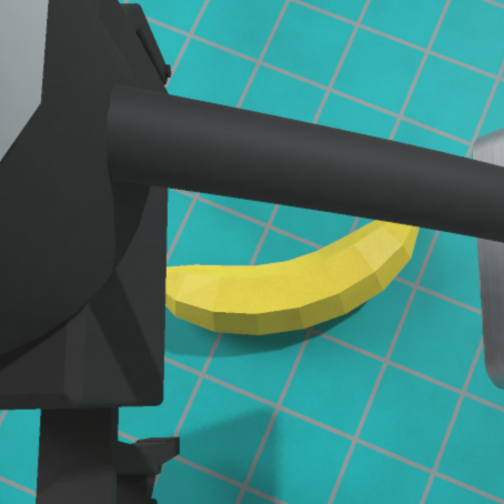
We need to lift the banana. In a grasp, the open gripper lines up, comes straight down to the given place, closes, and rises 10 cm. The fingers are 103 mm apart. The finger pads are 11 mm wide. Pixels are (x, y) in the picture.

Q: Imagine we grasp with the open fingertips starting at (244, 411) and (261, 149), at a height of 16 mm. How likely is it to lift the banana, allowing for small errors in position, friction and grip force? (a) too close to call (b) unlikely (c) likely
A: a
